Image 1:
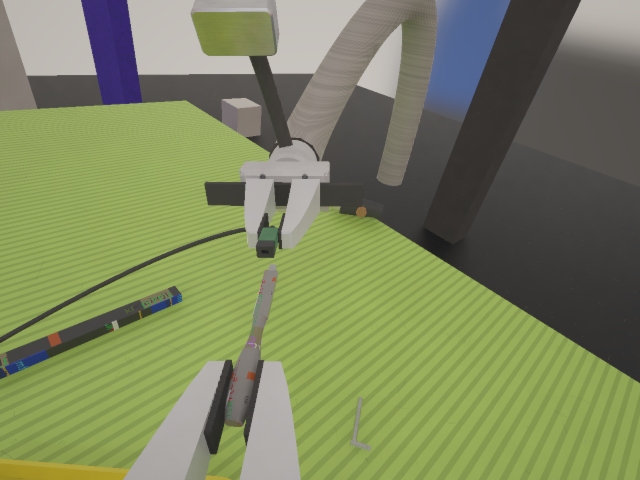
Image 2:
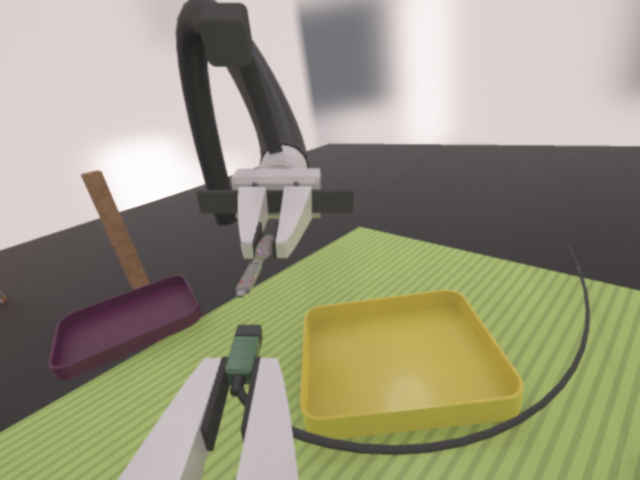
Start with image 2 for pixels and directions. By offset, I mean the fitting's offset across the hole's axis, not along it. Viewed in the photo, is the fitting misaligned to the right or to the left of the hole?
Left
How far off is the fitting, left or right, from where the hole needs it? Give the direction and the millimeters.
8.5 mm left
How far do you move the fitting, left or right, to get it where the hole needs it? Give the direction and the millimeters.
8.5 mm right
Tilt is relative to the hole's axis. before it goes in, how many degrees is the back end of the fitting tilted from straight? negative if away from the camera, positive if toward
-9°
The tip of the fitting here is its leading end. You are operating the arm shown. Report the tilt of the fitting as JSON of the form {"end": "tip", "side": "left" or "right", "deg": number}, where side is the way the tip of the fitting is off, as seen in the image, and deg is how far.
{"end": "tip", "side": "left", "deg": 5}
